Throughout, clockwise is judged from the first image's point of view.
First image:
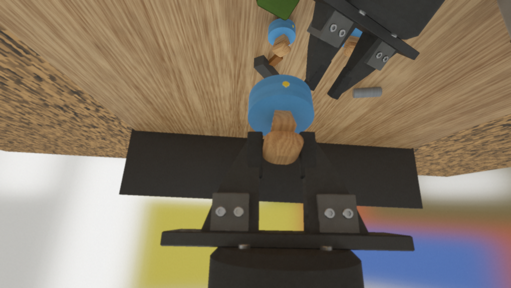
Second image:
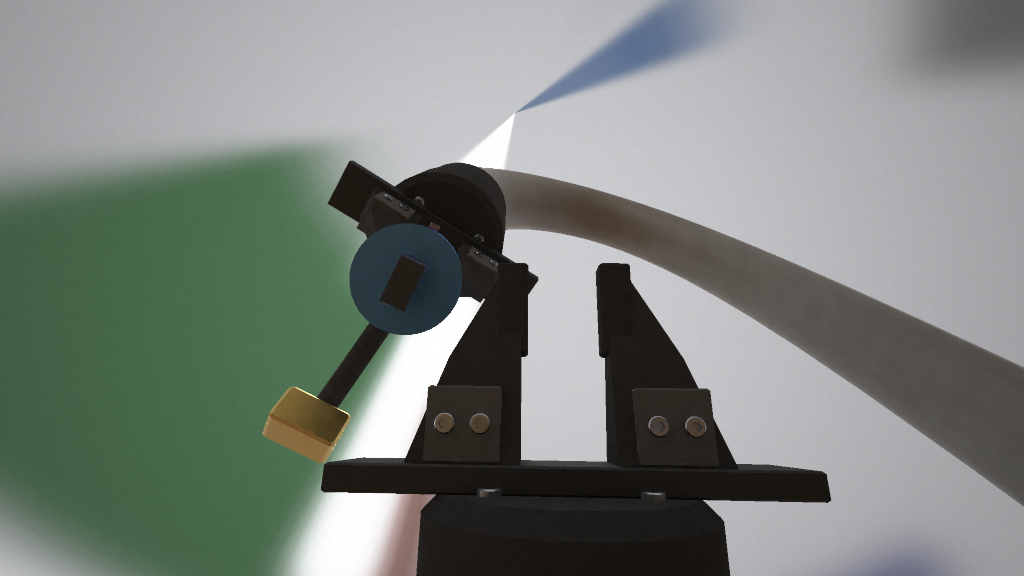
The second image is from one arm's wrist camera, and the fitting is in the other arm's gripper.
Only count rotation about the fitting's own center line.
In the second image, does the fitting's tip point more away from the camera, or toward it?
Toward
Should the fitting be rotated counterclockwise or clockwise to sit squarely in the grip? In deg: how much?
5 degrees counterclockwise
